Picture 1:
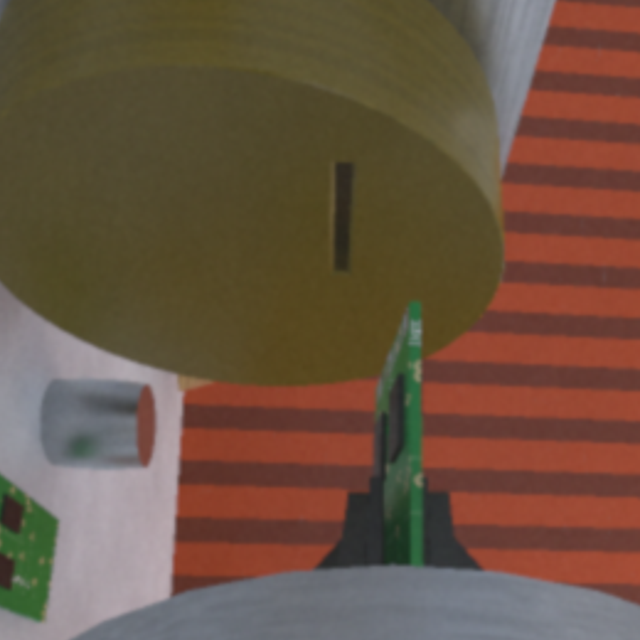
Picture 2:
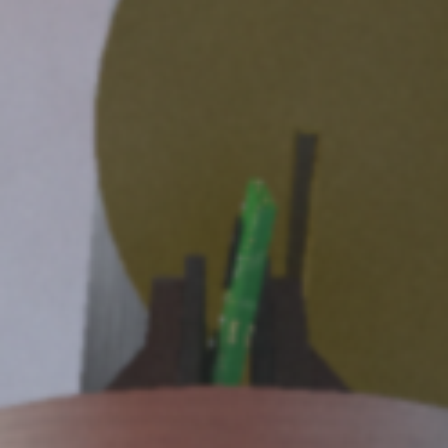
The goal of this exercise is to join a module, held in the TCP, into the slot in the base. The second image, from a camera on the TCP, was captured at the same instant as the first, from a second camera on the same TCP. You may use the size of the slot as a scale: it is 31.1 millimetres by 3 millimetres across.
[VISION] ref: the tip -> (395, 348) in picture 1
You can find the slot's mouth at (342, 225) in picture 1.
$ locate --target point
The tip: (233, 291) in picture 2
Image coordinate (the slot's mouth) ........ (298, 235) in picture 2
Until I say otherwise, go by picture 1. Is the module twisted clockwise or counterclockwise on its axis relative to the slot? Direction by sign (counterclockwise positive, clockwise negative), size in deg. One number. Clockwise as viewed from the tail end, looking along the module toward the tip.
-6
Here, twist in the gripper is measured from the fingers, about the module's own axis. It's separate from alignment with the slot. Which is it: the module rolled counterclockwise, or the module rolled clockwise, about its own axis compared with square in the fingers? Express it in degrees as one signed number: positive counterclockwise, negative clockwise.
-12
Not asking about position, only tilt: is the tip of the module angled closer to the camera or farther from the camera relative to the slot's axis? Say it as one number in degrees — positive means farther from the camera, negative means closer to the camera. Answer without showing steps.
0
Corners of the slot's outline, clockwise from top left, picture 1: (334, 164), (353, 165), (348, 274), (333, 273)
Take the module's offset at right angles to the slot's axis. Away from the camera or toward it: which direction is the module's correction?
Away from the camera.
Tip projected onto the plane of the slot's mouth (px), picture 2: (233, 266)
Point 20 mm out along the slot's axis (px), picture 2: (306, 249)
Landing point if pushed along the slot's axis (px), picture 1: (396, 208)
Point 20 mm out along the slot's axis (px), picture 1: (339, 321)
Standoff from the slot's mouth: 27.9 mm
